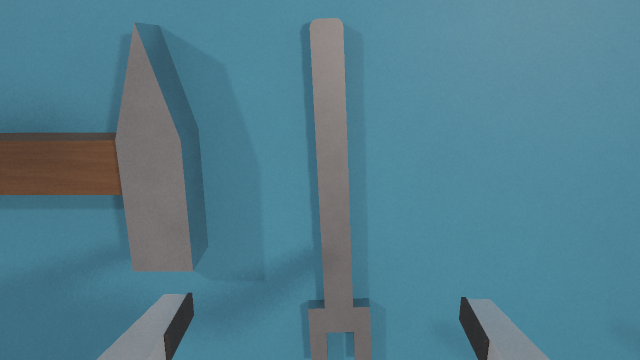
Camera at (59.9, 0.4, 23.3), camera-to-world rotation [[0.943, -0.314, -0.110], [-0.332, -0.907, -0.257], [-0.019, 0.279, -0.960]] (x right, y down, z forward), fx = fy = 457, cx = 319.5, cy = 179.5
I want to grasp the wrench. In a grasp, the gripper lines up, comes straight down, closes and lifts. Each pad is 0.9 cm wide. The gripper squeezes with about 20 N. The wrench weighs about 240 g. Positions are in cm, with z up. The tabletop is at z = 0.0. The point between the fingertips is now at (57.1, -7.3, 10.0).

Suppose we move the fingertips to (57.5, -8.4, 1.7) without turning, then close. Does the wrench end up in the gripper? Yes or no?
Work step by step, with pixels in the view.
Open fingertips: (253, 231) and (426, 233)
Their height above the table: 1.7 cm
Way in: clear.
Between the pads: nothing. They close 0.8 cm short of it.
Answer: No
